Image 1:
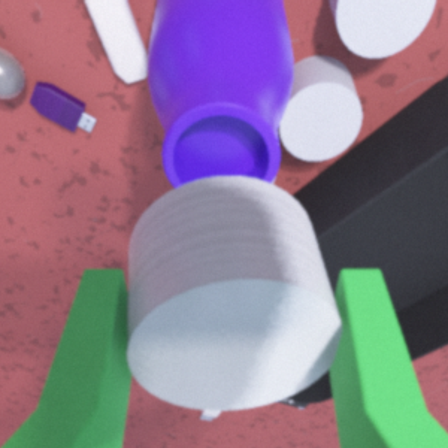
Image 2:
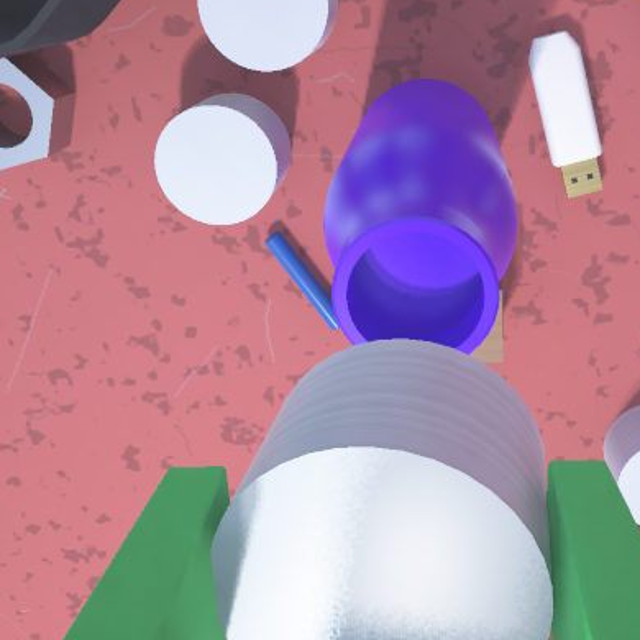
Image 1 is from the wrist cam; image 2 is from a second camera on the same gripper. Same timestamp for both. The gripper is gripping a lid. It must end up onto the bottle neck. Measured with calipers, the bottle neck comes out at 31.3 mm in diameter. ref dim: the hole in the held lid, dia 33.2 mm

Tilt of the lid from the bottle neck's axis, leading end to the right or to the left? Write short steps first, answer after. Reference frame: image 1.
Leading end at (221, 255)
20 mm back along its center line: (232, 330)
If it were straight, that would be at (222, 331)
The difference has a component of 10.1 px to the right
At about 5.48 px/mm, that's 10.1 / 5.48 = 1.8 mm
Its rear end leans asin(1.8 / 20) = 5° that way, so its leading end points to the left
Answer: Left

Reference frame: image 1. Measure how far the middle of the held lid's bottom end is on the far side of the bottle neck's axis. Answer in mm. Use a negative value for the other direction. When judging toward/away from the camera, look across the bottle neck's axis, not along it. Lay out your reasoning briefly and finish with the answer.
Image 1: leading end at (221, 255), bottle neck at (221, 162)
Image 2: leading end at (407, 462), bottle neck at (415, 297)
Let g be the gap along the axis, d the offset away from image 1's camera, and s the offset to the right in image 1
s ≈ 0.0 mm
In image 1 it looks 17.9 mm out along the axis: 0.54 g + 0.84 d = 17.9
In image 2 it looks 22.6 mm out along the axis: 0.38 g - 0.92 d + 0.07 s = 22.6
Solving: g = 43.4 mm, d = -6.6 mm
Answer: -6.6

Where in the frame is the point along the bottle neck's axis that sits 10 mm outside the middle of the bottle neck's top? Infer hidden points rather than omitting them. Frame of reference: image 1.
(221, 184)

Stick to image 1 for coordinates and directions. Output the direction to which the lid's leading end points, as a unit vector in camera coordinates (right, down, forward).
[-0.10, -0.81, 0.58]

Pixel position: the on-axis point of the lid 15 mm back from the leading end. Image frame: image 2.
(391, 533)

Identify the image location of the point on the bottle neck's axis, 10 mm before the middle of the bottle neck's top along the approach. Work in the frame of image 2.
(413, 319)

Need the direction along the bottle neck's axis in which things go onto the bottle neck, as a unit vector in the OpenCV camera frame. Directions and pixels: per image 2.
[0.02, -0.32, 0.95]

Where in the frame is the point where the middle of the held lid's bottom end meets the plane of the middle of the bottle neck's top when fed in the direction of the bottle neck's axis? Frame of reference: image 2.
(416, 330)

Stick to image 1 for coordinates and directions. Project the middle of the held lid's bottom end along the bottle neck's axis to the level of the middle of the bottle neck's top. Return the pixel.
(221, 138)
